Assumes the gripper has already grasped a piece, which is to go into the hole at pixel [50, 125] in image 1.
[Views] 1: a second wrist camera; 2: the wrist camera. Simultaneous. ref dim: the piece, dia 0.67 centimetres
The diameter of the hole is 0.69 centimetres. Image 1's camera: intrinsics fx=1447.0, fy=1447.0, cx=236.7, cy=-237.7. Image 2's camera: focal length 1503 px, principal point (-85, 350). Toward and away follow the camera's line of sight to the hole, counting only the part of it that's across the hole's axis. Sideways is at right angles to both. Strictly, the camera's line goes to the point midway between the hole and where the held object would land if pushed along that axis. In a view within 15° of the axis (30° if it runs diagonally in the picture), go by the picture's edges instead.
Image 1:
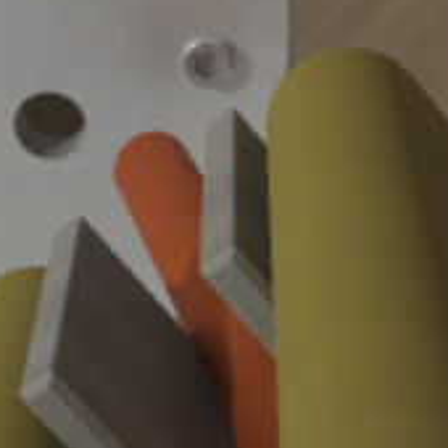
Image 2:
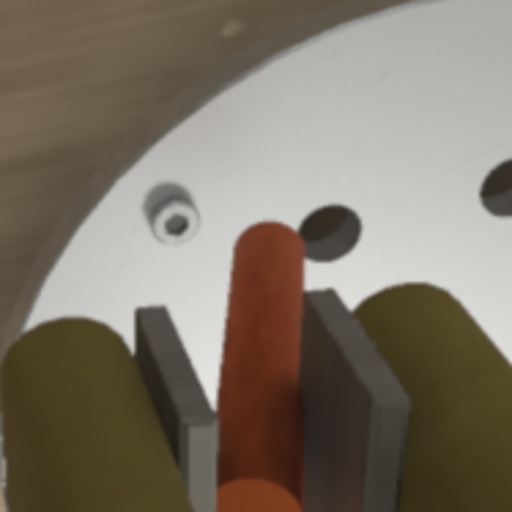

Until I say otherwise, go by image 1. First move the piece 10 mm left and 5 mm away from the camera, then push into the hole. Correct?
Not yet. Tilt the piece's back end 15.3° left and 9.7° away from the camera, pivoting on its leading end. Then make that move, and guide it straight in.
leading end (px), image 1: (151, 168)
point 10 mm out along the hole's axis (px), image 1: (31, 176)
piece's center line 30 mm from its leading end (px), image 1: (245, 337)
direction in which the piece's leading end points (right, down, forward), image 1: [-0.26, -0.10, 0.96]
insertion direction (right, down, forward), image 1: [0.04, -0.19, 0.98]
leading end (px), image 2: (269, 253)
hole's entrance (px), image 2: (328, 234)
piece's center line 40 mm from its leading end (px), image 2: (255, 476)
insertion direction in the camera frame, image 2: [-0.07, -0.54, 0.84]
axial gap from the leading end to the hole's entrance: 11 mm
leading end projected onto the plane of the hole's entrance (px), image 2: (238, 197)
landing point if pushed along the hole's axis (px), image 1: (163, 111)
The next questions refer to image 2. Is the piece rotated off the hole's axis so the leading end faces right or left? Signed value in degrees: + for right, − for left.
11.2
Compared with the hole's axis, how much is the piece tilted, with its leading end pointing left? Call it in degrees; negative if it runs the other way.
-11.2
